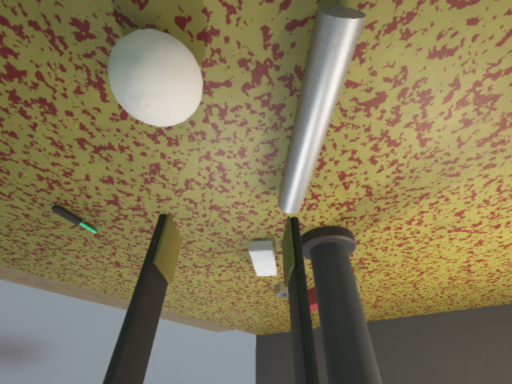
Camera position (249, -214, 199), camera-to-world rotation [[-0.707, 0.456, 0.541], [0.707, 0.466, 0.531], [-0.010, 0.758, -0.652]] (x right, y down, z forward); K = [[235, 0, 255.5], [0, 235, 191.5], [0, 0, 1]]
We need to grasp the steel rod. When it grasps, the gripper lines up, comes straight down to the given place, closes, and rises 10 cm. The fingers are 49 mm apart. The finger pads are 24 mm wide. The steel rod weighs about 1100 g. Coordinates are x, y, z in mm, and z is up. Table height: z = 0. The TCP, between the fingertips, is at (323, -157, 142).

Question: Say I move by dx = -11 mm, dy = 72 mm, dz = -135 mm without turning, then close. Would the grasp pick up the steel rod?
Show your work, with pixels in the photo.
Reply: Open fingertips: (280, 132) and (331, 133)
Their height above the table: 7 mm
Way in: clear.
The fingers overlap it by 24 mm from their tips.
Width at the pads: 30 mm
Once gripped, the pads press on it head-on.
Weight: about 1100 g
Center of mass: (306, 139), 2 mm horizontally from the middle of where it's gripped
The pads can hold that.
Answer: Yes
